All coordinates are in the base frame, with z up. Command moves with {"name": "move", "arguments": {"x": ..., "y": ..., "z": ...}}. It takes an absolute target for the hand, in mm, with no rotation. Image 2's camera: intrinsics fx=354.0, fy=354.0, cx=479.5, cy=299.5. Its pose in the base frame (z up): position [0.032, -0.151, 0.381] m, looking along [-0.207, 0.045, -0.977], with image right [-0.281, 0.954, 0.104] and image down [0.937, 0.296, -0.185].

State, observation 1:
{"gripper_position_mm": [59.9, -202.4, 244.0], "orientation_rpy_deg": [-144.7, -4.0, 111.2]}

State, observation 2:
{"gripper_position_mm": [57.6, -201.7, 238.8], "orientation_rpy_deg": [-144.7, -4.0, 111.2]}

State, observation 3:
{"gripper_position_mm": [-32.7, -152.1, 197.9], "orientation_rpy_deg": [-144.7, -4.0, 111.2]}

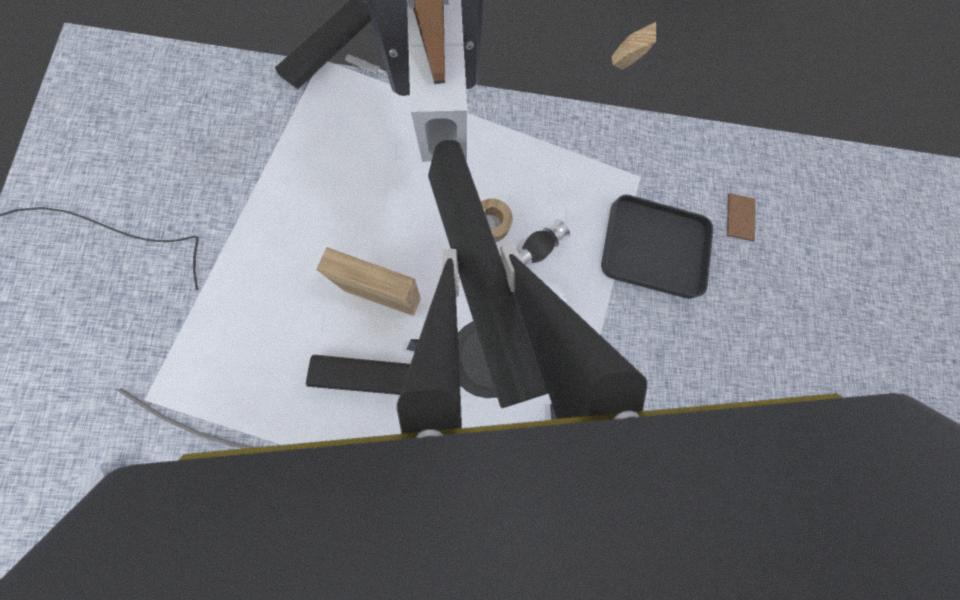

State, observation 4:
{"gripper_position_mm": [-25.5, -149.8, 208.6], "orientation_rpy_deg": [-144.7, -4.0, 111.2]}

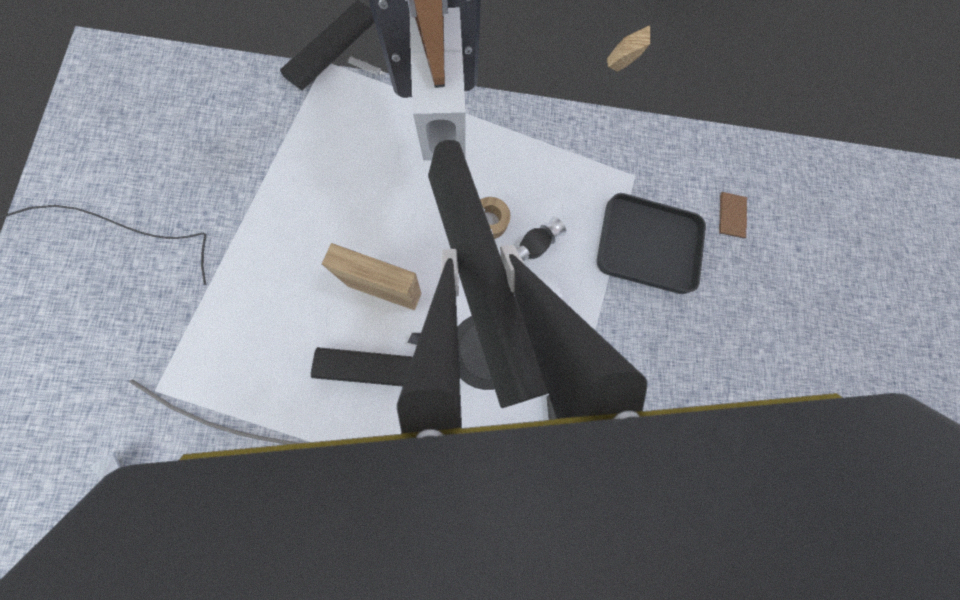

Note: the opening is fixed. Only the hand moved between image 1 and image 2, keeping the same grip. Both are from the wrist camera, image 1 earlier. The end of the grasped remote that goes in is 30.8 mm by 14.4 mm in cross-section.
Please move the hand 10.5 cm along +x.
{"name": "move", "arguments": {"x": 79.5, "y": -149.8, "z": 208.6}}
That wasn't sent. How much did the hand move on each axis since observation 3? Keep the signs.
[7.2, 2.3, 10.7]
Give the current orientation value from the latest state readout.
[-144.7, -4.0, 111.2]
